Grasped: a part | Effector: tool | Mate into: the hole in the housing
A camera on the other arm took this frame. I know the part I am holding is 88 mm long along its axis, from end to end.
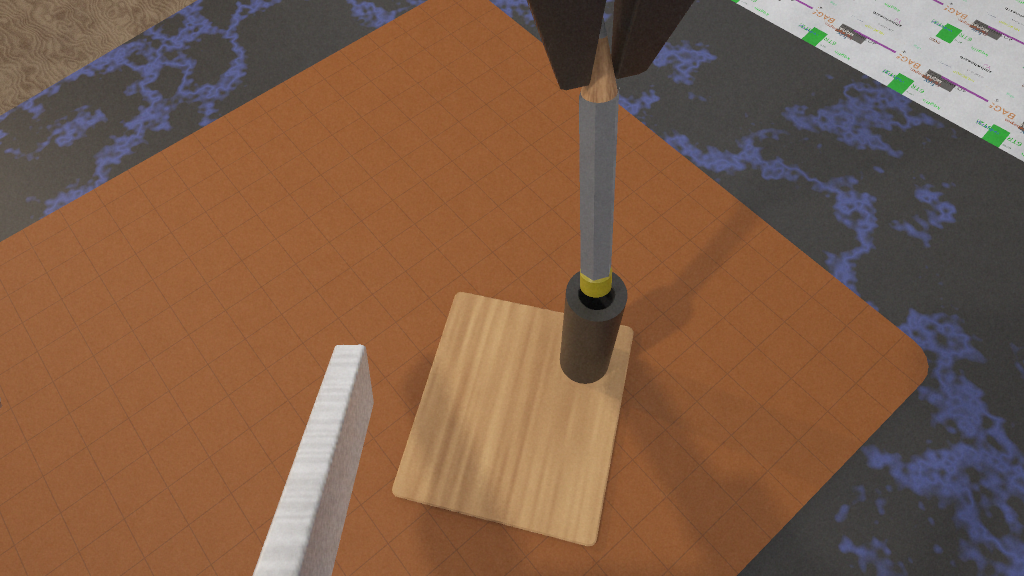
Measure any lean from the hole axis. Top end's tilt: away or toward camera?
away

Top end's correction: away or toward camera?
toward

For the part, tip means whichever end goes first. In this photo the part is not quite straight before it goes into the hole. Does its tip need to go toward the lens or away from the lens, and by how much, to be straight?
Away from the lens, 11°

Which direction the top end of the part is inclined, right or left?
It is inclined to the left.

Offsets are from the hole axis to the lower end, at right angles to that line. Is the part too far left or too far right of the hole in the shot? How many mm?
Left, 0.6 mm

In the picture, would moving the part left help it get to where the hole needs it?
No

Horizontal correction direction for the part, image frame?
right
